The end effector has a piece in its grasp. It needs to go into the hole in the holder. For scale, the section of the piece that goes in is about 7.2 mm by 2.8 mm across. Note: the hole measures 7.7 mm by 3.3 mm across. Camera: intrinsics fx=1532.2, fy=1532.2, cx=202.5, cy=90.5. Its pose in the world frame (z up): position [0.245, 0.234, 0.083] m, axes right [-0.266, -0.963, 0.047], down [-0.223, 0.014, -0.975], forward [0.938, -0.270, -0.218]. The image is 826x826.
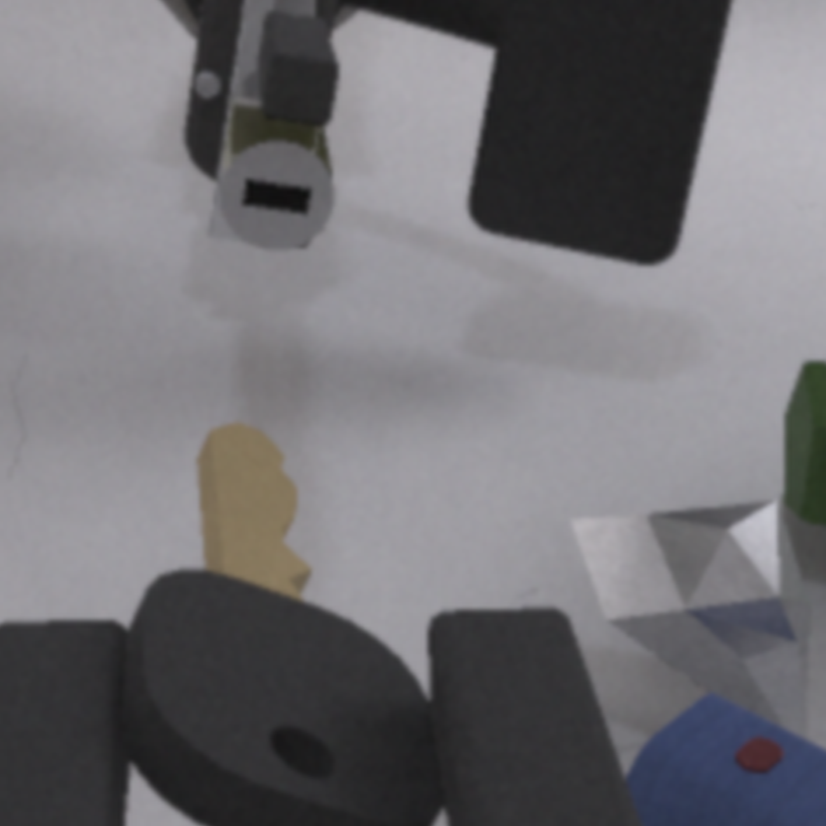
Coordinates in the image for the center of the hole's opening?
[277, 196]
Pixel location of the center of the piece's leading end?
[243, 440]
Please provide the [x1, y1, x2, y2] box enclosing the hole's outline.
[241, 178, 312, 215]
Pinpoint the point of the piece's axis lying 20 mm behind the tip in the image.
[262, 583]
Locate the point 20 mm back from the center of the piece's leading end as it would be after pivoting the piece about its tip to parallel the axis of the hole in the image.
[242, 581]
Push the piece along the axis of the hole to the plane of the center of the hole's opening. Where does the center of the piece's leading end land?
[243, 212]
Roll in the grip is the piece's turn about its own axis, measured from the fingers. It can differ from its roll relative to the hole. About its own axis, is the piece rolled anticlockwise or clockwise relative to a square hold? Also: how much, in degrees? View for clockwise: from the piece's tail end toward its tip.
26 degrees clockwise
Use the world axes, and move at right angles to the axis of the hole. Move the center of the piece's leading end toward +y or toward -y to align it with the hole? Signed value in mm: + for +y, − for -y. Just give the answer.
-3.6
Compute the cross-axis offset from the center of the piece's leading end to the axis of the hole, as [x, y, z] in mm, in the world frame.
[-1.2, -3.6, 2.1]
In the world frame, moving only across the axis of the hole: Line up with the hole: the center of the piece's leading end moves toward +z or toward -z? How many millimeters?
2.1 mm +z
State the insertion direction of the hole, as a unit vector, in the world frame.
[0.96, -0.29, 0.04]
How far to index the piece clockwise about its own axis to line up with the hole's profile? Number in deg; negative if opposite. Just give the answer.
-14
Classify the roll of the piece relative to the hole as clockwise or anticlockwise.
clockwise
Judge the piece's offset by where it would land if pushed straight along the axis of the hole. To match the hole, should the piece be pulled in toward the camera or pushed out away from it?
Pulled in
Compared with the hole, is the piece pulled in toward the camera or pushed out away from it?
Pushed out
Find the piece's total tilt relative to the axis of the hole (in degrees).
4
